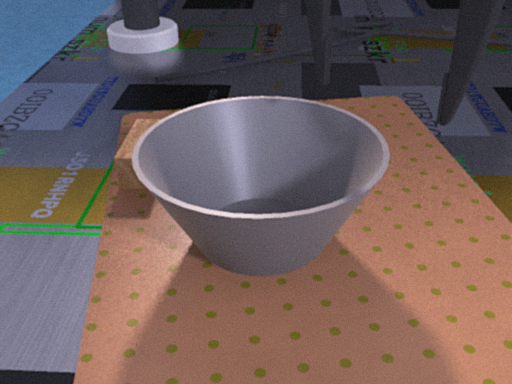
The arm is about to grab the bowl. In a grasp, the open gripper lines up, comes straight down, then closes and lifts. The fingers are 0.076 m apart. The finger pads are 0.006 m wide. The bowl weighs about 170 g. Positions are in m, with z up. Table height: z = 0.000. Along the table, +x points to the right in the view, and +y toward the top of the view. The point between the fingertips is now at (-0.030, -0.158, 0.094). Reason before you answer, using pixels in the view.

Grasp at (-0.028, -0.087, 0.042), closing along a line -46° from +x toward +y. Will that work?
Open fingertips: (315, 114) and (400, 146)
Their height above the table: 0.042 m
Way in: clear.
Between the pads: nothing. They close 0.019 m to the side of it.
Answer: No.
